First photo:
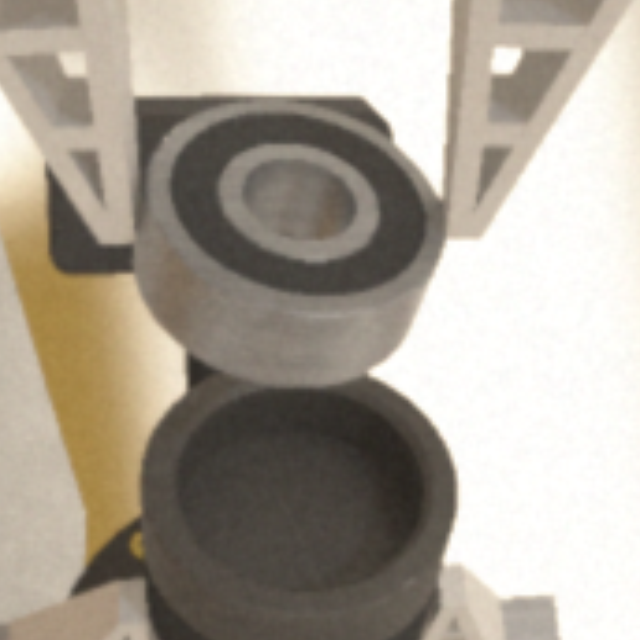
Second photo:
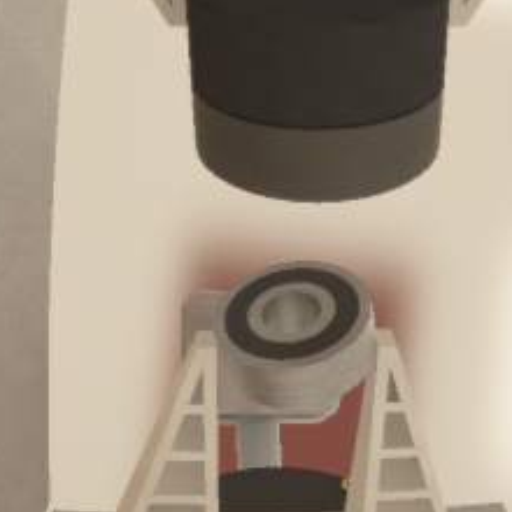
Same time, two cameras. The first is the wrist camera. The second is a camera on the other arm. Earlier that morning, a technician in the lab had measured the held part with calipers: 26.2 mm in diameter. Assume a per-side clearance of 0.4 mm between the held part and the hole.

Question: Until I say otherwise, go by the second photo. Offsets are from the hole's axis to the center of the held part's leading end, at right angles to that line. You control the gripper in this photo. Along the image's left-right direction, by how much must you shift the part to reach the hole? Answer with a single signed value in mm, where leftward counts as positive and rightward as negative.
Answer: -4 mm

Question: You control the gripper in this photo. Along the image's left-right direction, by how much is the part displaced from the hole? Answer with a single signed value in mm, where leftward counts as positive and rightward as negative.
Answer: +4 mm

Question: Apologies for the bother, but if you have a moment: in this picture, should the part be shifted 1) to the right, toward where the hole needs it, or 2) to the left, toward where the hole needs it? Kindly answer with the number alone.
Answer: 1

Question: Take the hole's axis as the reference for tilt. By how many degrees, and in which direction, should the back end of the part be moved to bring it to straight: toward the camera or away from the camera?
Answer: 2°, toward the camera

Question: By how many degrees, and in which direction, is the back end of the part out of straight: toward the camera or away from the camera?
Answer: 2°, away from the camera

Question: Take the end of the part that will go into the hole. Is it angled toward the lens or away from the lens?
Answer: Toward the lens

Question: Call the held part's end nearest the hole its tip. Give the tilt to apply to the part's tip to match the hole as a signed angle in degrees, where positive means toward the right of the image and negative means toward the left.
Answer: +8°

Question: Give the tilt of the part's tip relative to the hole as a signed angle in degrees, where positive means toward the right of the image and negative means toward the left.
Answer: -8°
